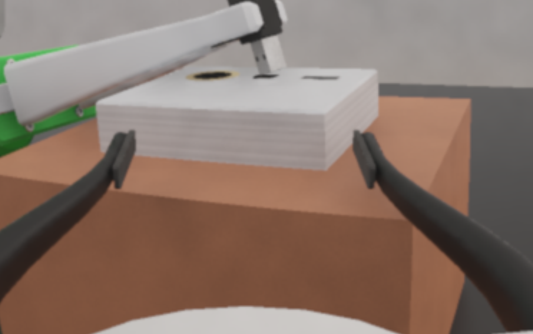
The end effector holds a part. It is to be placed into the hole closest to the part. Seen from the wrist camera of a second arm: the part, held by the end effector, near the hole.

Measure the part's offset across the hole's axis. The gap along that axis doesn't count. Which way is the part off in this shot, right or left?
It's off to the right.
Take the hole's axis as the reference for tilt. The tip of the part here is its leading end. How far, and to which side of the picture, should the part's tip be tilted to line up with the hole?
14° to the left
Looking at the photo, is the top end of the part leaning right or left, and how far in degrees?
Left, 14°
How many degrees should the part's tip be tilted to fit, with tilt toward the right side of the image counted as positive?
-14°
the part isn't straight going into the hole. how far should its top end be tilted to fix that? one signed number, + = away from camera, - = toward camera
-9°
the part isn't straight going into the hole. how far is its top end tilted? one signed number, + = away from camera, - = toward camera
+9°
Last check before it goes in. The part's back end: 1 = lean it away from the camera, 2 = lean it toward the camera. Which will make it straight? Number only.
2
